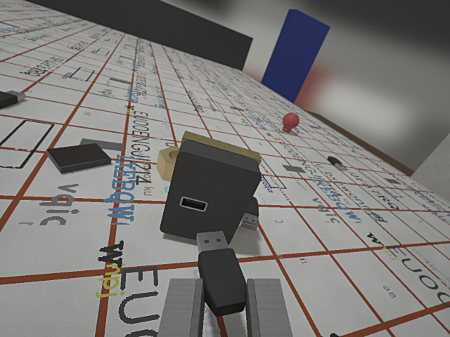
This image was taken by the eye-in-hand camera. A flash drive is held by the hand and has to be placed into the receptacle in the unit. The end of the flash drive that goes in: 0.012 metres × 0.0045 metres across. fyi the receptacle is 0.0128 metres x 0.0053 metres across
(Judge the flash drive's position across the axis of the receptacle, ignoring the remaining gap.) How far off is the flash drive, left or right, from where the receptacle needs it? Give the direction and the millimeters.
10 mm right

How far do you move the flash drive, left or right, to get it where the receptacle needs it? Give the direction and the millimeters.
10 mm left
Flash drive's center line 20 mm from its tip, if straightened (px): (206, 275)

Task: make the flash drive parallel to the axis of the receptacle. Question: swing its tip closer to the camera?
Yes
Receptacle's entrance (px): (193, 204)

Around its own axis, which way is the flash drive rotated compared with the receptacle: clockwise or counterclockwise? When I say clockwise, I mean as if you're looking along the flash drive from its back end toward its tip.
Counterclockwise
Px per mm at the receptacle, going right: 1.9
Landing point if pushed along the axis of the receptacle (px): (211, 204)
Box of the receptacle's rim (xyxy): [181, 197, 206, 210]

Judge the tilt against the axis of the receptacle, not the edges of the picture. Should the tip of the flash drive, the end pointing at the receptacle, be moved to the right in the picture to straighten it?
Yes

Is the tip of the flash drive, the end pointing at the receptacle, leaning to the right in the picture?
No
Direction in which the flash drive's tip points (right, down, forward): [-0.27, -0.46, 0.85]
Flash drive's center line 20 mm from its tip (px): (220, 272)
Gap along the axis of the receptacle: 22 mm
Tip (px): (209, 235)

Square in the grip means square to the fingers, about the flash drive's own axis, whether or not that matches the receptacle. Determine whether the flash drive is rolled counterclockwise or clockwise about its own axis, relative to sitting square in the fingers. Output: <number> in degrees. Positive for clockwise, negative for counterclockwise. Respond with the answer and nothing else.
7.9
